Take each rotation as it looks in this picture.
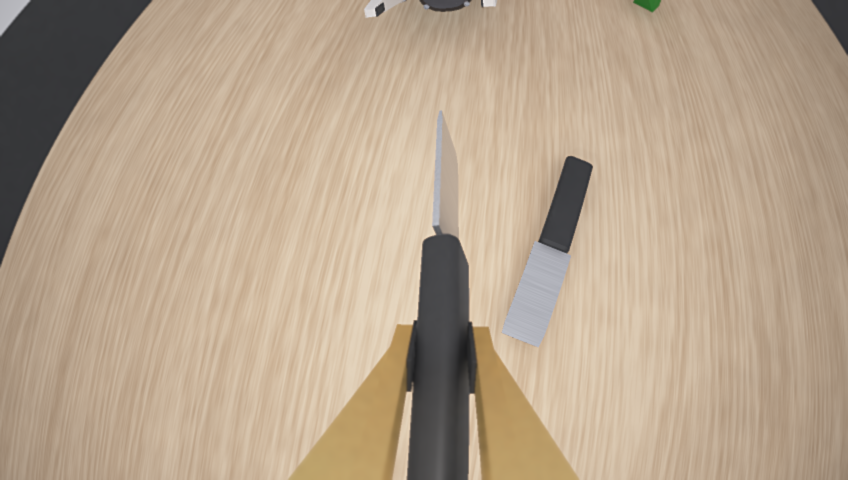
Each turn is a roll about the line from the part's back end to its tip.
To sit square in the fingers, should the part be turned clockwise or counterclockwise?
Clockwise
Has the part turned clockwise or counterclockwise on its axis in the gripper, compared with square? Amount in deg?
15.7° counterclockwise
